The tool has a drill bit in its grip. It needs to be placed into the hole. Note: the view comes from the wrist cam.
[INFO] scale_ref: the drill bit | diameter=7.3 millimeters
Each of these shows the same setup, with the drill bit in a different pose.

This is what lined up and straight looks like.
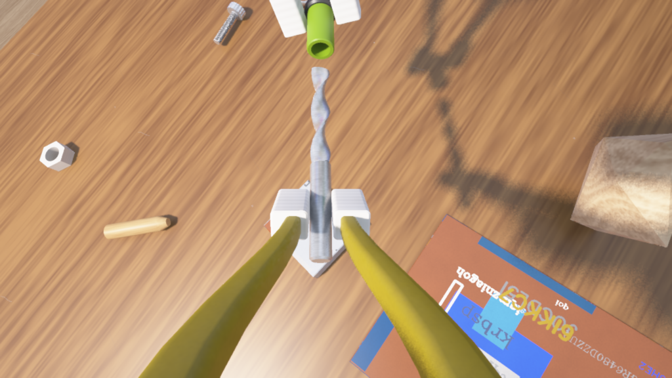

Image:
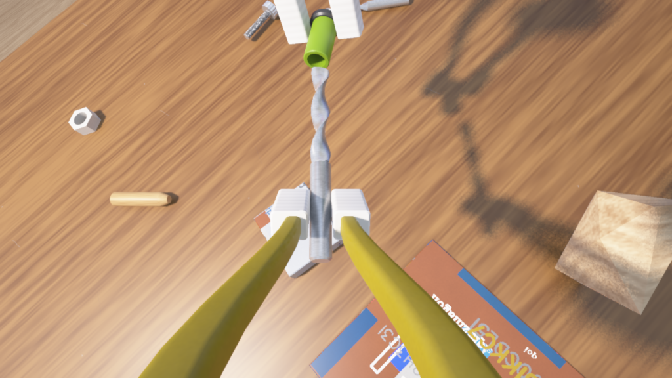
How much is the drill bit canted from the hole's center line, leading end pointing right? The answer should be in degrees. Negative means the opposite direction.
-11

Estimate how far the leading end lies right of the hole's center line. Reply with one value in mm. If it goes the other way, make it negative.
2.7

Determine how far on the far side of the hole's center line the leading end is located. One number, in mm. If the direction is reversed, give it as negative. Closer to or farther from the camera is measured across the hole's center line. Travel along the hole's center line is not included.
-6.6
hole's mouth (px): (316, 60)
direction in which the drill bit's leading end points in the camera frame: [-0.02, -0.91, 0.41]

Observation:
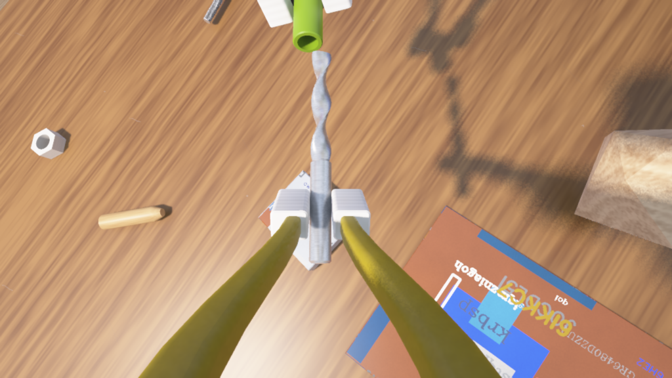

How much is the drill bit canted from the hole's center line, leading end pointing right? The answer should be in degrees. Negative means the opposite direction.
0

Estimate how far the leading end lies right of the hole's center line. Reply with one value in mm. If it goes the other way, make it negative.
5.3

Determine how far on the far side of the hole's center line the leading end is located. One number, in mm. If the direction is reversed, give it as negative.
-0.5
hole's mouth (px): (307, 42)
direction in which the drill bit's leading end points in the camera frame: [0.00, -0.97, 0.24]
